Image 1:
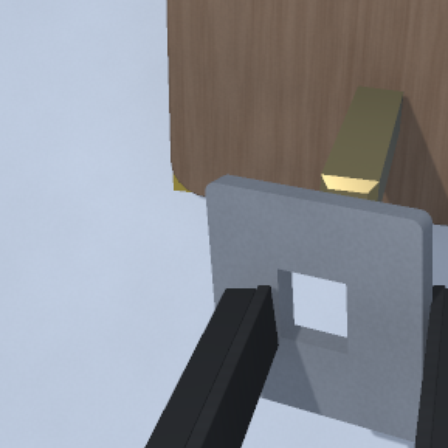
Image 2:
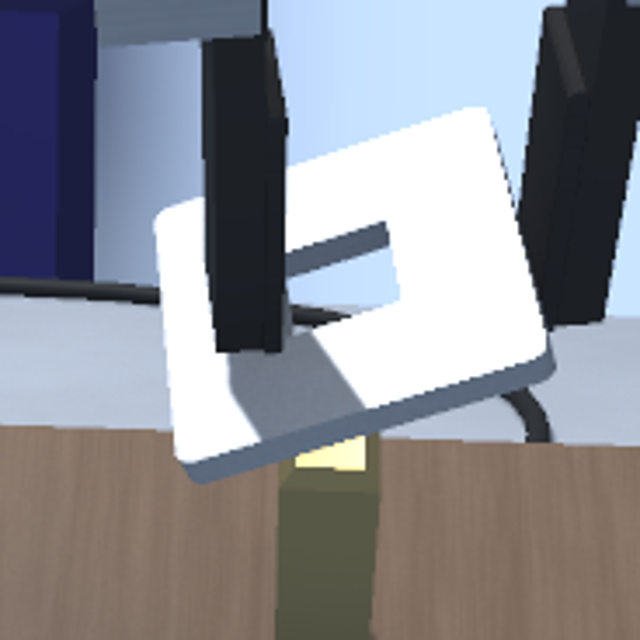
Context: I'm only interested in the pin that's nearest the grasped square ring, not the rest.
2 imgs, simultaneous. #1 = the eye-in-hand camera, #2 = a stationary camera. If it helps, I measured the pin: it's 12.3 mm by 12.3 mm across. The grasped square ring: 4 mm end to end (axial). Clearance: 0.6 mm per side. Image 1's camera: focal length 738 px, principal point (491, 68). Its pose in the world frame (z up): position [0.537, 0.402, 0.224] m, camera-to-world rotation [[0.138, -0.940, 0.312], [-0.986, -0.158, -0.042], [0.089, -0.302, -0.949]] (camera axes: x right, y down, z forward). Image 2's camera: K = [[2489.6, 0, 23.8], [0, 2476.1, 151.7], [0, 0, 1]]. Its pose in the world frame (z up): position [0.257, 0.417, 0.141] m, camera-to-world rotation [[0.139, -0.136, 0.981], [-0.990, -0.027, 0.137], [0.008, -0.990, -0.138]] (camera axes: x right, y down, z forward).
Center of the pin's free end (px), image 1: (346, 207)
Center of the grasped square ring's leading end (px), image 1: (325, 299)
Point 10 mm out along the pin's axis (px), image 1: (337, 235)
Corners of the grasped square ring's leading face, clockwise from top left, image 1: (220, 172), (433, 210), (432, 428), (235, 372)
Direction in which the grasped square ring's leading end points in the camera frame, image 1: [0.33, -0.23, 0.91]
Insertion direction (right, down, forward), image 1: [0.00, -0.38, 0.93]
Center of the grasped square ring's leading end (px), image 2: (348, 302)
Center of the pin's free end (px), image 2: (330, 439)
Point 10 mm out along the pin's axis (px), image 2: (332, 390)
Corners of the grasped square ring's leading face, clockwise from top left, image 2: (166, 235), (495, 128), (560, 379), (190, 490)
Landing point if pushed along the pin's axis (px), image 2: (341, 444)
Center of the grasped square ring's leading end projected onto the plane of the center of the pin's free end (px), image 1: (352, 211)
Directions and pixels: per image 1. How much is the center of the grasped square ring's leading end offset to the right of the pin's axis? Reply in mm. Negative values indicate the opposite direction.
1.5
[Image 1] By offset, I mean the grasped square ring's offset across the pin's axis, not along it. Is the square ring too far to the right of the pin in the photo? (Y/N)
Y
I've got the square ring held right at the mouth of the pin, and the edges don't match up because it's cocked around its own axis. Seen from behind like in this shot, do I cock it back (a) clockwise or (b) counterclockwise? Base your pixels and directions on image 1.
a
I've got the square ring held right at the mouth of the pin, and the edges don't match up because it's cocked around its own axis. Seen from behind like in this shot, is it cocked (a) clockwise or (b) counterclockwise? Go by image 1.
b
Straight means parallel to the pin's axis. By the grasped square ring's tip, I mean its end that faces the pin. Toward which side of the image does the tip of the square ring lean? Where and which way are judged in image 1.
Right
